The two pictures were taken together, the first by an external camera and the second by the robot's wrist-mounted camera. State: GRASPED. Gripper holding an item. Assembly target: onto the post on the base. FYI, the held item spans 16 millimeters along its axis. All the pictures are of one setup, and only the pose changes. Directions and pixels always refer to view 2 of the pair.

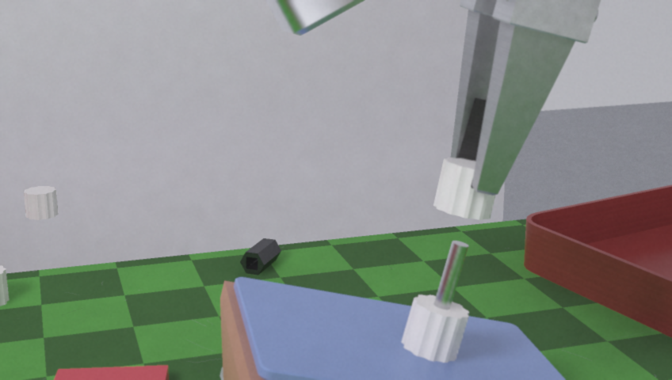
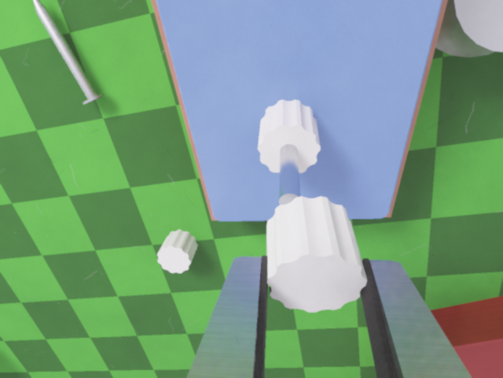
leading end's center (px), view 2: [308, 227]
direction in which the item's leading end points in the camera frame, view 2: [0.05, -0.64, 0.77]

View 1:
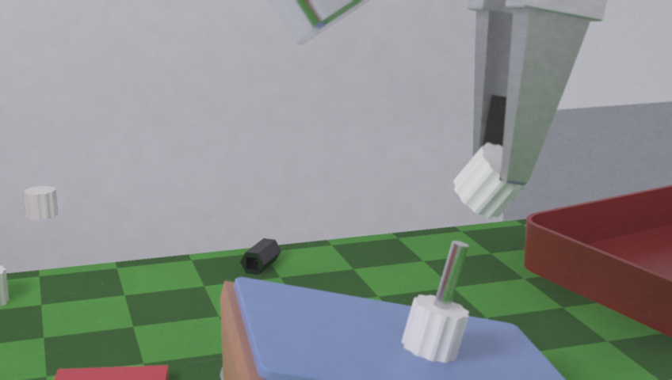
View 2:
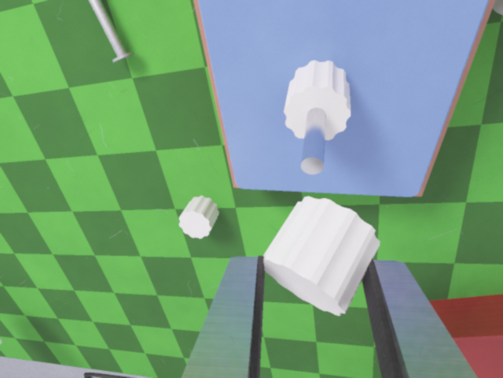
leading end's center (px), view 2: [336, 224]
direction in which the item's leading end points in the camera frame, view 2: [0.55, -0.76, 0.35]

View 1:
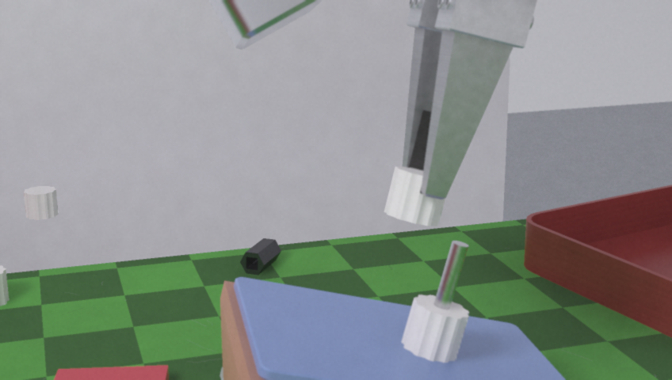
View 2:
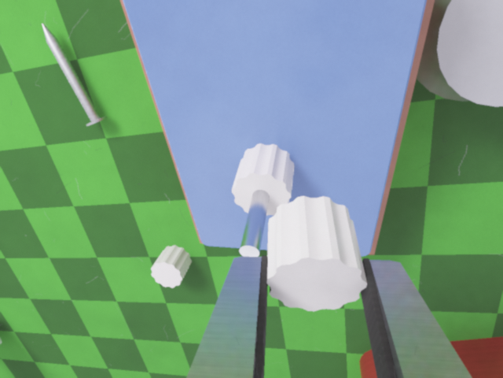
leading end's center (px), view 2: [309, 225]
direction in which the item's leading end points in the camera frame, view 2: [0.08, -0.67, 0.74]
